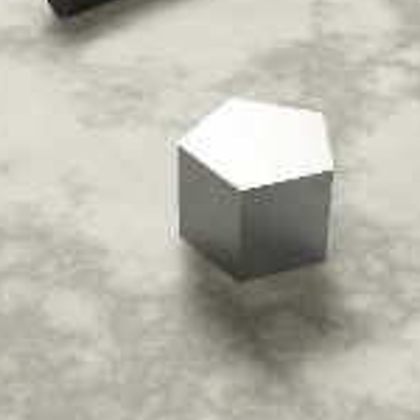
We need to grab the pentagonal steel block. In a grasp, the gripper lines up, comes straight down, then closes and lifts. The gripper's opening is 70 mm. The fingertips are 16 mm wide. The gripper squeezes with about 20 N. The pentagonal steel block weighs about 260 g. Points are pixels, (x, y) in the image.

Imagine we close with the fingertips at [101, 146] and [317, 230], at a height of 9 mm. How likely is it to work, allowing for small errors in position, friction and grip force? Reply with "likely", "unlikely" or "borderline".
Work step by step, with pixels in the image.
Way in: a finger hits the pentagonal steel block at [333, 170].
Answer: unlikely
